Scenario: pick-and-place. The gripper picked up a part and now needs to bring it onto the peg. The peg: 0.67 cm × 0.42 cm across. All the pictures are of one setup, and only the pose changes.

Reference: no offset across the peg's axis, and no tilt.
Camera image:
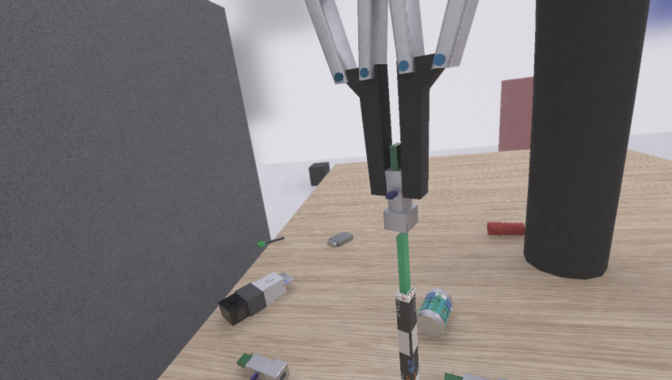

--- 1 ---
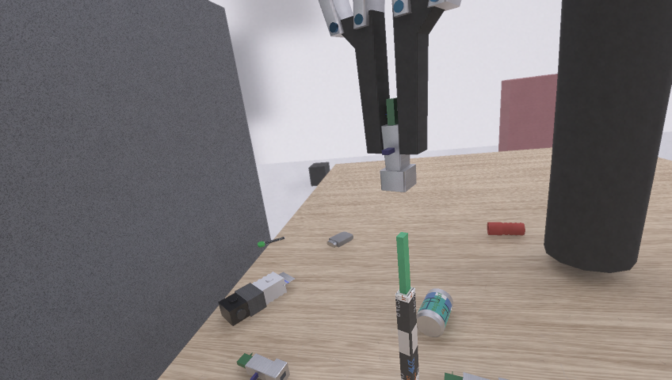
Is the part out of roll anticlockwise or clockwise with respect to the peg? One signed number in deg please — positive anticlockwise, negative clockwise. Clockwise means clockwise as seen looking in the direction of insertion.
0
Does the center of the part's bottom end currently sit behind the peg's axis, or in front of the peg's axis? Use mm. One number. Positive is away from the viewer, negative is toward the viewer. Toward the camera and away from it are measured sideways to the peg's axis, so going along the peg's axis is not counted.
-0.2
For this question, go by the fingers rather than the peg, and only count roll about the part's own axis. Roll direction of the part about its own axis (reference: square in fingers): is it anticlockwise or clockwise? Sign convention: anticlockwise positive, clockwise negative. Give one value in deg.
4
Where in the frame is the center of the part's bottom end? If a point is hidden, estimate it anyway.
[399, 187]
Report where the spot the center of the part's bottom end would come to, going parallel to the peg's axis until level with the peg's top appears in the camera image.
[401, 234]
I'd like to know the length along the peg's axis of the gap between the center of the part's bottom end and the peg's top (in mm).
28.3

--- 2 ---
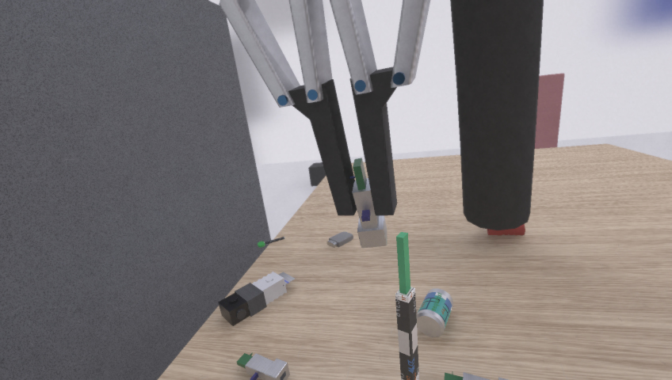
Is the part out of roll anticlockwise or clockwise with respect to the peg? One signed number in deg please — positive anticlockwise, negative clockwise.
25
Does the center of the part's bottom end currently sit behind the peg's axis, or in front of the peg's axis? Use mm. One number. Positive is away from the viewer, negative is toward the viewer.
-6.8
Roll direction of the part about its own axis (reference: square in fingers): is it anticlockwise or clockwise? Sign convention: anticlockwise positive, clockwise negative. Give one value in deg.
11
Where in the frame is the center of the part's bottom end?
[374, 238]
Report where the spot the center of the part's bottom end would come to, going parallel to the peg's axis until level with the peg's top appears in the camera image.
[374, 241]
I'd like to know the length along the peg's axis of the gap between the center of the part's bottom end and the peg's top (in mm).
2.1

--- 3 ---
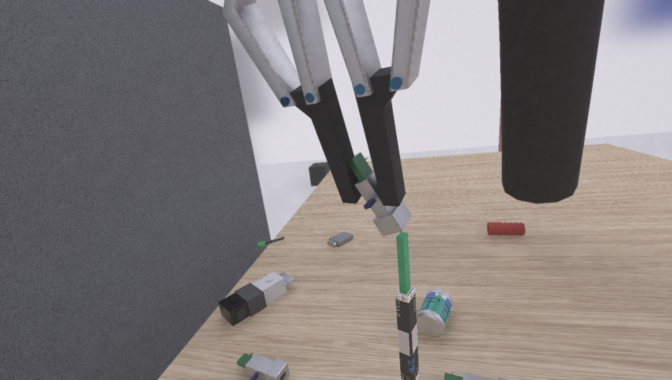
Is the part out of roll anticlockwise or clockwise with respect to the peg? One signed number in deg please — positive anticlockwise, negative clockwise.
0
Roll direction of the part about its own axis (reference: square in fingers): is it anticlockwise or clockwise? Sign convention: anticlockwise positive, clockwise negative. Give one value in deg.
-2
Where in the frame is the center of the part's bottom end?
[397, 225]
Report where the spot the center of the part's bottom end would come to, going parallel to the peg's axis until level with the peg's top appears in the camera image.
[397, 235]
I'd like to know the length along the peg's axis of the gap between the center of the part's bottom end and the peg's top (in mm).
5.7

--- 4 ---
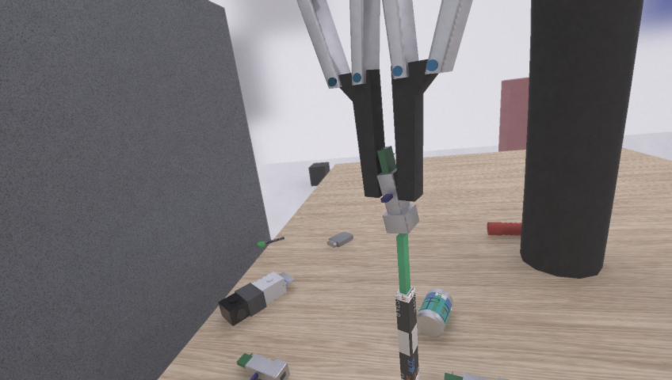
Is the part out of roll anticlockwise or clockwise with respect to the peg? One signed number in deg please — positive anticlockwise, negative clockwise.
0
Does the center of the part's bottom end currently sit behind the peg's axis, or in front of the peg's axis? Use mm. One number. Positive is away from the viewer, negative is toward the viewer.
0.9
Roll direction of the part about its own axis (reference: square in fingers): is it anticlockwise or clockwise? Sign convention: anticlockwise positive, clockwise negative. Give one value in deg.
0
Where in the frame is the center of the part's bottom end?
[403, 227]
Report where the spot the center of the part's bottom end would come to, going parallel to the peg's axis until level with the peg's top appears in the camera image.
[403, 234]
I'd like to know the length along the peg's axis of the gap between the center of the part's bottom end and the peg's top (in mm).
4.2

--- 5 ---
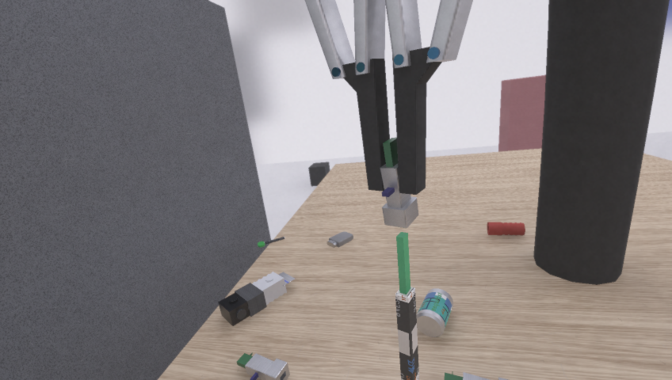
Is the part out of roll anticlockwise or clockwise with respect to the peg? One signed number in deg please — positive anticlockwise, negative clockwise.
-3
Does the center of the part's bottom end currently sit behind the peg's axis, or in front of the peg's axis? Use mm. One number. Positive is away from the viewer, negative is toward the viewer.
1.4
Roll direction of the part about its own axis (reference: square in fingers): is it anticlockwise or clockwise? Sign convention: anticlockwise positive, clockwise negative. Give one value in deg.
0
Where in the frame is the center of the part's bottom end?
[401, 219]
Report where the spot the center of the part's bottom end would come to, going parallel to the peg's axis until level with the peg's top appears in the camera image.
[402, 233]
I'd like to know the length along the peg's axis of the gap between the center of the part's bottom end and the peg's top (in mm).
8.5

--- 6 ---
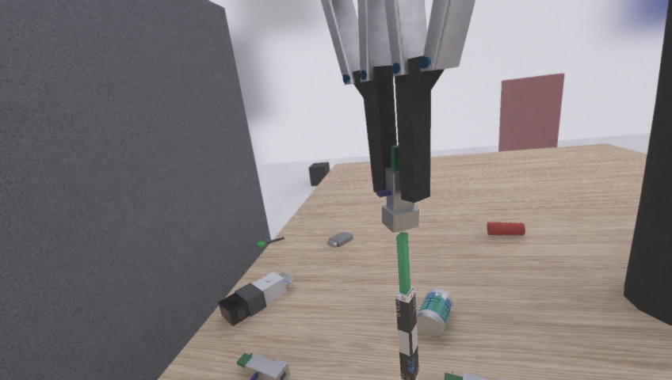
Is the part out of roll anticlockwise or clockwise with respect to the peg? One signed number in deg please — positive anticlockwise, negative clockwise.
-37
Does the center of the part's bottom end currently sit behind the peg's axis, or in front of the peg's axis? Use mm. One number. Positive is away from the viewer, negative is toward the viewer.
2.4
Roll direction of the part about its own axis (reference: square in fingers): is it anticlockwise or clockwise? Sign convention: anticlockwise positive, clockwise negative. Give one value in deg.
-16
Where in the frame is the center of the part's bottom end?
[399, 224]
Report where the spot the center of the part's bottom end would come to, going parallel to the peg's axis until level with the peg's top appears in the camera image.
[400, 232]
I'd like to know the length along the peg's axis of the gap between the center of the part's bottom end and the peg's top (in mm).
5.1

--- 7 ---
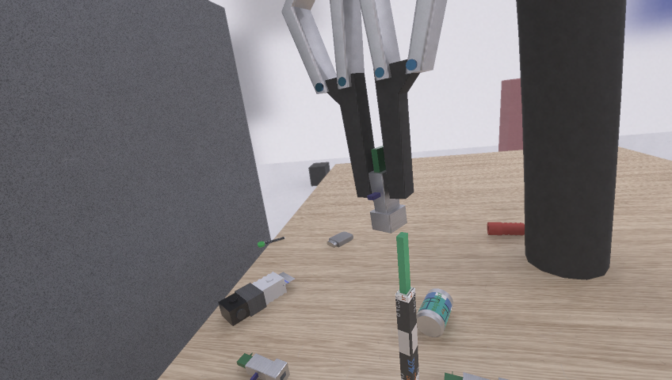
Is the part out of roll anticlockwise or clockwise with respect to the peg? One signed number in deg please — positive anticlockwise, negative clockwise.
-10
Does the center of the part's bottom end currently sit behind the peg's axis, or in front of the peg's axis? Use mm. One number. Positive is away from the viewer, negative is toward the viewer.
3.2
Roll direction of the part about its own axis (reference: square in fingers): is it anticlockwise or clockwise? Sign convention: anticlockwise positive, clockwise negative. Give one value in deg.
-10
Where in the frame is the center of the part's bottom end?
[389, 226]
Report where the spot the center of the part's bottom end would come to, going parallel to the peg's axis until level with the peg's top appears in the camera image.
[390, 232]
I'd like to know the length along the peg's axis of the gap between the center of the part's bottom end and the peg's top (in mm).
4.0
